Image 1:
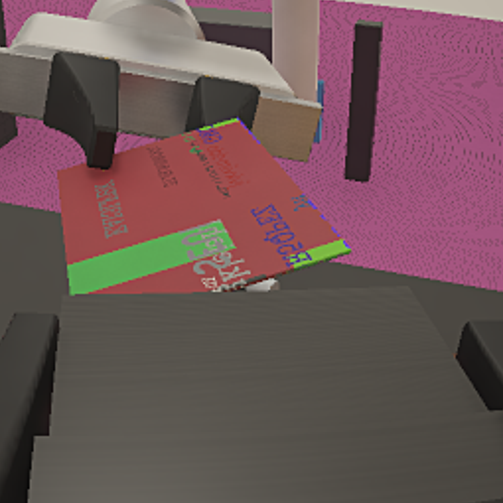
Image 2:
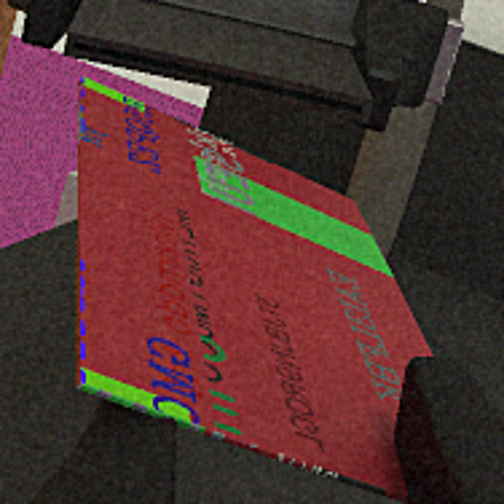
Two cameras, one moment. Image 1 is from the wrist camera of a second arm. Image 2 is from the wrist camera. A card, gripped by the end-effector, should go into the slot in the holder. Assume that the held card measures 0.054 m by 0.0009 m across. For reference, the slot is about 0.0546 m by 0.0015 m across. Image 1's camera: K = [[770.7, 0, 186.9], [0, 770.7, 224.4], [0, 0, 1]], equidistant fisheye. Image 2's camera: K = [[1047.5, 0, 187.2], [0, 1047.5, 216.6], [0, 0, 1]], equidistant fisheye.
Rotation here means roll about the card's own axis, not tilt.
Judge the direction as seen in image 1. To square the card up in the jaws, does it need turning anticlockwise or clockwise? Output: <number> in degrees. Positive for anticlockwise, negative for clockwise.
-25

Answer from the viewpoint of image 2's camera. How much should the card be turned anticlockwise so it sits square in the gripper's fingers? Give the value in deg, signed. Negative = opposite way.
25
